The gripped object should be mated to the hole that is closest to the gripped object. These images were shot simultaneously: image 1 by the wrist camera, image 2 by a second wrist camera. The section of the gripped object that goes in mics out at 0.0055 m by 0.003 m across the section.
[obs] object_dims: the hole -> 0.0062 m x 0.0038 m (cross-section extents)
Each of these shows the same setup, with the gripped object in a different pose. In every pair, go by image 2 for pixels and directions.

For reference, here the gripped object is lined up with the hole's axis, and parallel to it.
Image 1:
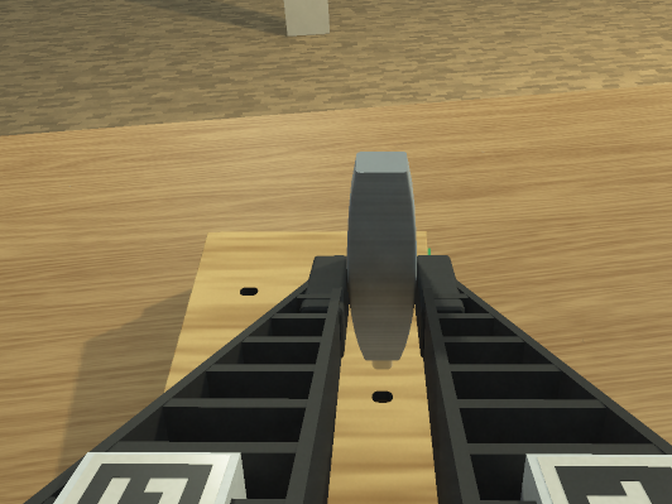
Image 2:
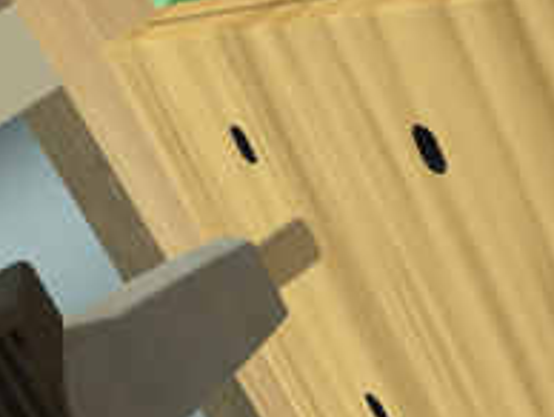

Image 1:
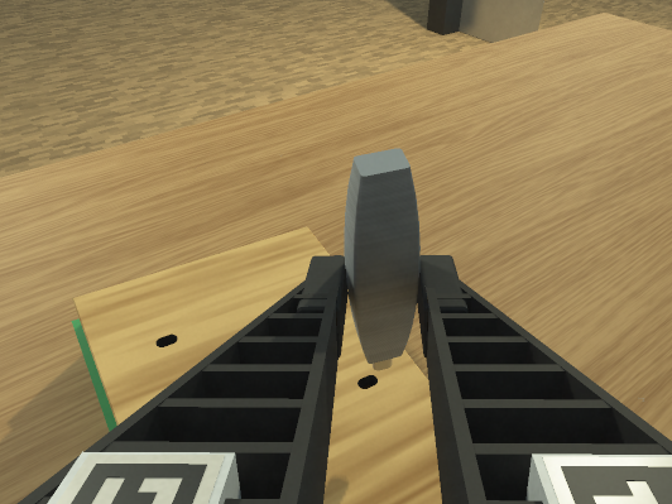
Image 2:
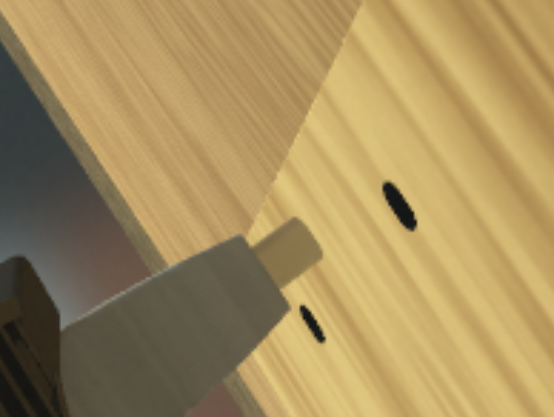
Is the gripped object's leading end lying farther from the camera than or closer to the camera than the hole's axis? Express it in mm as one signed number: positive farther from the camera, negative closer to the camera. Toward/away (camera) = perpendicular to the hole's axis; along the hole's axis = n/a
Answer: -3.7
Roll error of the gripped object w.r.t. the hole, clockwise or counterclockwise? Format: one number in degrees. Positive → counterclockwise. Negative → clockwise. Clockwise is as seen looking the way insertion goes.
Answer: -16
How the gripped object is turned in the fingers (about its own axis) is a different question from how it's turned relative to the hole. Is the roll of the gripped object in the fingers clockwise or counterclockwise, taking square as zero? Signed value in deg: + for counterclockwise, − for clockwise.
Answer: 17
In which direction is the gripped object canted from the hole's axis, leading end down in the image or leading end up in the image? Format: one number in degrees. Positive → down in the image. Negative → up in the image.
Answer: -8
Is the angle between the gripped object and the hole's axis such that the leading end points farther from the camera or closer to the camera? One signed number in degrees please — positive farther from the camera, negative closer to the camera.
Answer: 2
